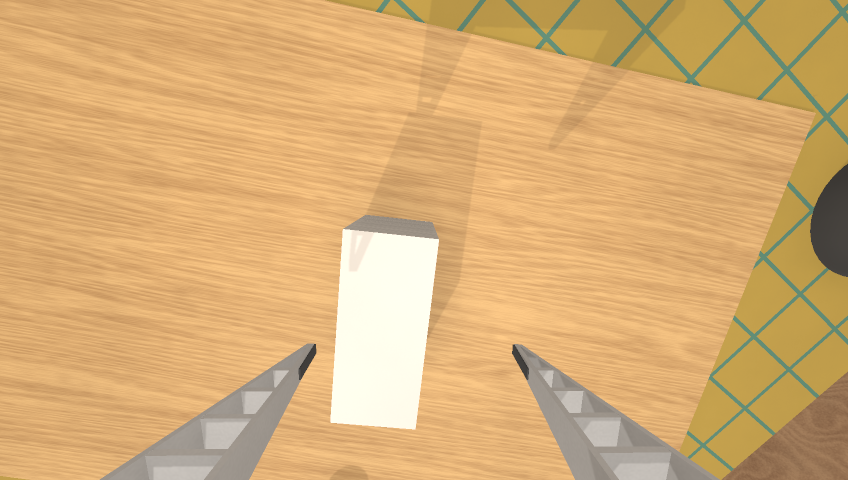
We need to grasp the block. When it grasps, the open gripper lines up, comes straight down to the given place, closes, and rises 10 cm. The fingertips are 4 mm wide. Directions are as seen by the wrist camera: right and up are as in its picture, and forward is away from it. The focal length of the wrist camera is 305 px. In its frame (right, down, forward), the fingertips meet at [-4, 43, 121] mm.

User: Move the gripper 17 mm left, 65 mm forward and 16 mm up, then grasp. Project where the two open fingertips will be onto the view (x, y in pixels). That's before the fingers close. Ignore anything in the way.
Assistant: [325, 284] and [453, 285]

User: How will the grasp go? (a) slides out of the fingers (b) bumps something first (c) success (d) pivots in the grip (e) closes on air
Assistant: c
